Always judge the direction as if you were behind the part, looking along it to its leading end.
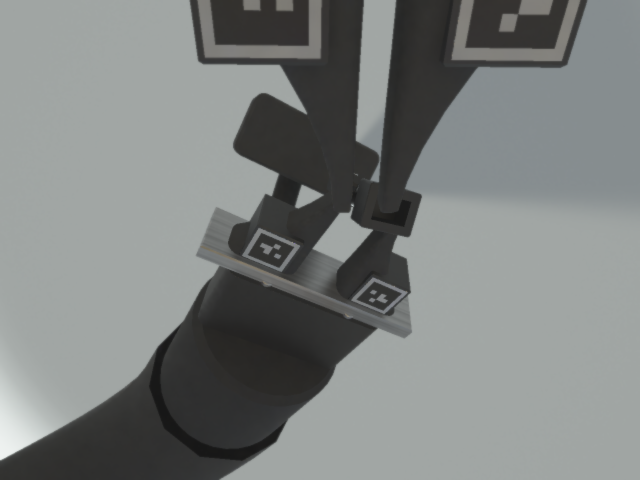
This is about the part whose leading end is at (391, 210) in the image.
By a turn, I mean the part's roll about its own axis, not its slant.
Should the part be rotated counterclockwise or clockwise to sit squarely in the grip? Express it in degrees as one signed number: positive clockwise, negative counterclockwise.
-12.2
